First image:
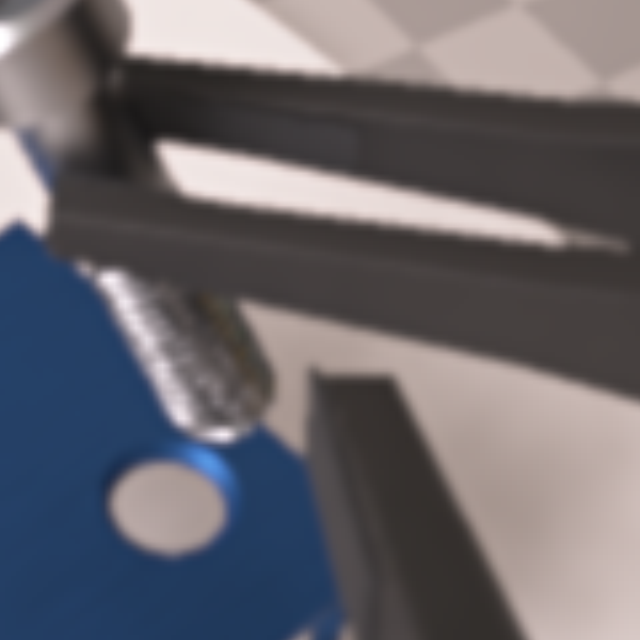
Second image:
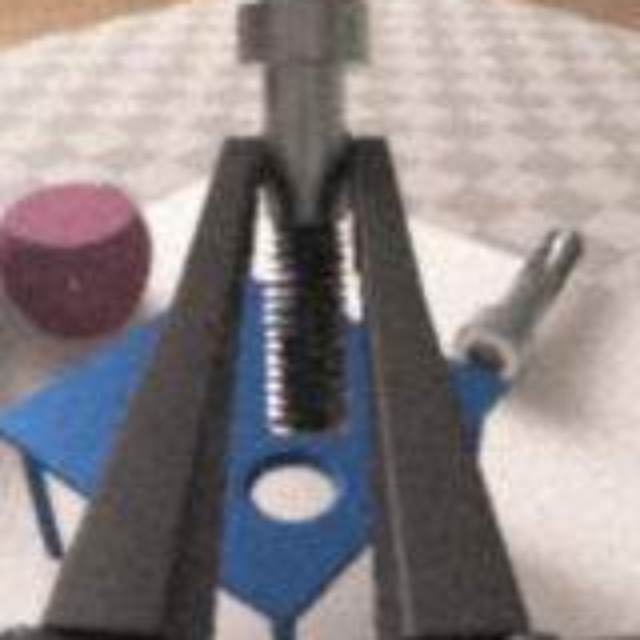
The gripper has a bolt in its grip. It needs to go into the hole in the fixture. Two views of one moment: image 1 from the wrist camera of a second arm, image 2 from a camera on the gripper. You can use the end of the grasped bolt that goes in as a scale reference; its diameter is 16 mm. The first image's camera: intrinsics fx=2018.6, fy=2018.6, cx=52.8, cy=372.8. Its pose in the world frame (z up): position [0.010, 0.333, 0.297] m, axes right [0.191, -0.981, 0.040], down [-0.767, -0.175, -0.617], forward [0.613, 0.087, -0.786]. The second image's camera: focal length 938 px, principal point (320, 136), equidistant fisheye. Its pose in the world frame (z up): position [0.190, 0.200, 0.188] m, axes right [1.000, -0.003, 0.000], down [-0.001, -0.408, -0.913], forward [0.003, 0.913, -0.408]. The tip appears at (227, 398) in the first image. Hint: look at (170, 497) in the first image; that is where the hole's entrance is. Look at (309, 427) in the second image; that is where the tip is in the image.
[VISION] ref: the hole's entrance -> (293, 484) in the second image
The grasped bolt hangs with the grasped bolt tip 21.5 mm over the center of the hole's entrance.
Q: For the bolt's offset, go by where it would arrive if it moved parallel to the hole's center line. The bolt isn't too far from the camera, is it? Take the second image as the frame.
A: No, it isn't.
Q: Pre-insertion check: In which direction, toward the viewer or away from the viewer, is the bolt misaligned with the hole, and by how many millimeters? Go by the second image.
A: Toward the viewer, 6.0 mm
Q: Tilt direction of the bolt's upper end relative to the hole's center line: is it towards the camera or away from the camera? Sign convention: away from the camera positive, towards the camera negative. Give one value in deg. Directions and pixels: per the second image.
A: 26
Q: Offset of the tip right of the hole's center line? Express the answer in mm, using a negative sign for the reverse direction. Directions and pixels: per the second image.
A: 3.5
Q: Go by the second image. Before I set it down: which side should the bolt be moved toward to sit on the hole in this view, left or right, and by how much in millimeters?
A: Left, 3.5 millimeters
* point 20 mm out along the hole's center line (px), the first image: (182, 417)
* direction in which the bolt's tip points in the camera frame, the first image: [0.40, 0.62, 0.68]
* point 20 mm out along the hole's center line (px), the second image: (291, 413)
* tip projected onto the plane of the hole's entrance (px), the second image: (310, 505)
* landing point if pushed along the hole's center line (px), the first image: (212, 485)
